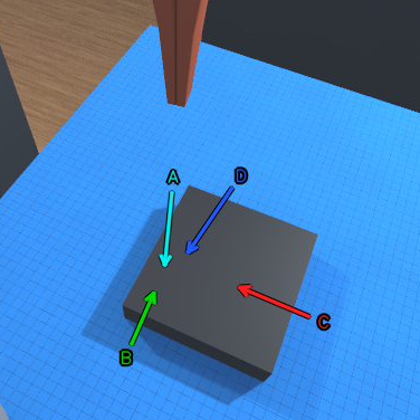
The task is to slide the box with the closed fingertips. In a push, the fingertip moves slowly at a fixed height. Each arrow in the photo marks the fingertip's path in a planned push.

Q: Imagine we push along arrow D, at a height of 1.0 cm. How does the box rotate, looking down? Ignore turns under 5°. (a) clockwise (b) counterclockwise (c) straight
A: b

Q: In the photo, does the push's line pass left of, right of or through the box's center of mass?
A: Left of it

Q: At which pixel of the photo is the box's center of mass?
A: (223, 275)

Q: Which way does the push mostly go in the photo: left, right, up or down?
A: down

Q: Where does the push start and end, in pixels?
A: From (231, 188) to (188, 252)
